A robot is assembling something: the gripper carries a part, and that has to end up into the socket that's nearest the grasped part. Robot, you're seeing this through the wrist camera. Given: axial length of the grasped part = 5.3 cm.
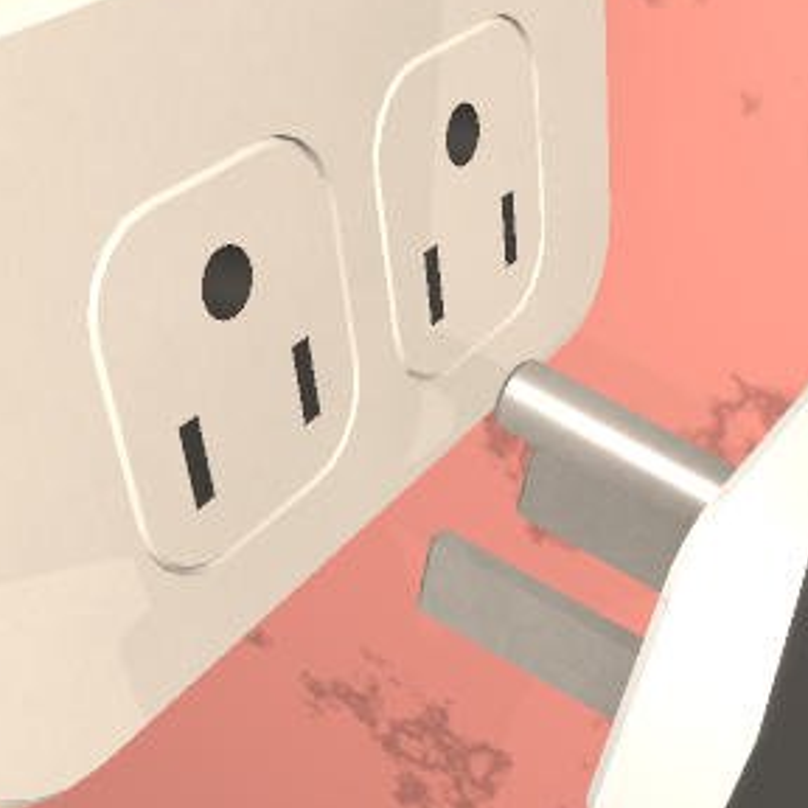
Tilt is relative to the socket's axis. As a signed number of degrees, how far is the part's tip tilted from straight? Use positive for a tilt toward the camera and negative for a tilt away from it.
+9°
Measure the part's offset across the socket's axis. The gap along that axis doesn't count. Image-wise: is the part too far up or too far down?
Too far down
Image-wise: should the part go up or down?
Up
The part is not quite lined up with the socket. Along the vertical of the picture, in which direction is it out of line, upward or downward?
Downward
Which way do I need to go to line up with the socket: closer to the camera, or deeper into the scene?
Deeper into the scene.
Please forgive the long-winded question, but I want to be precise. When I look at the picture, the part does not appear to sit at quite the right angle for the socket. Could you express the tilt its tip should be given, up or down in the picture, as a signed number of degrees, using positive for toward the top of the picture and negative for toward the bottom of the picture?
-13°
